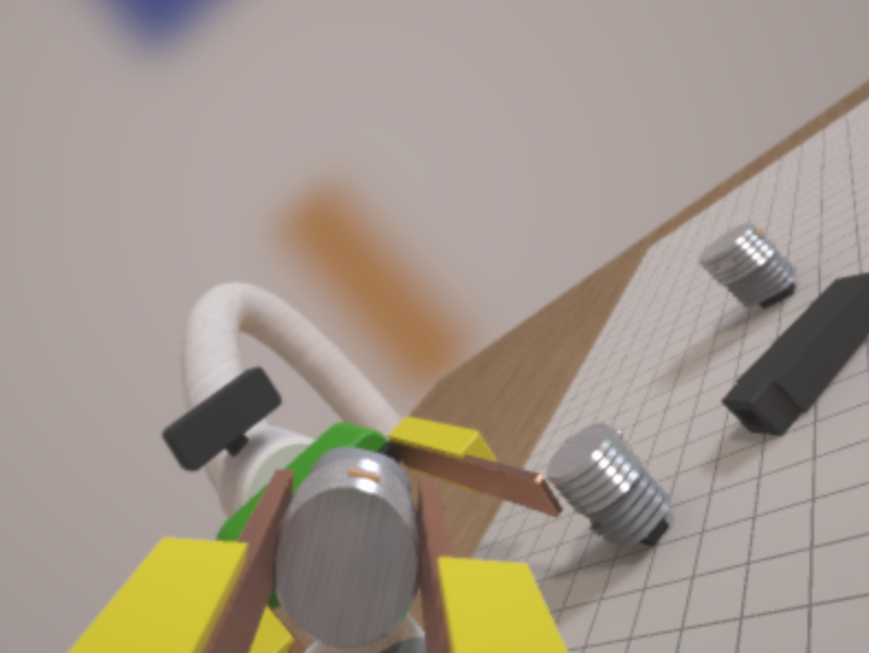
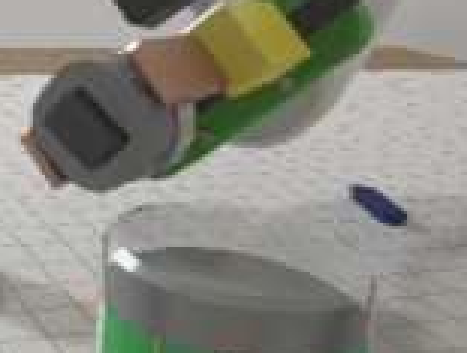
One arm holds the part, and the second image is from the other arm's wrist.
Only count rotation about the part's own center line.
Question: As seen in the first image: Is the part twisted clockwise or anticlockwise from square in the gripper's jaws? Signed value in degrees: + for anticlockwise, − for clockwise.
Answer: -10
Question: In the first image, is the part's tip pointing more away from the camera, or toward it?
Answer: Away
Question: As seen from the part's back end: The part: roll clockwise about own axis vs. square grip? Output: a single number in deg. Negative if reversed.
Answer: 10
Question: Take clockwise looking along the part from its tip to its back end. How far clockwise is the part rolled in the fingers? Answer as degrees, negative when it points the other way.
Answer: -10
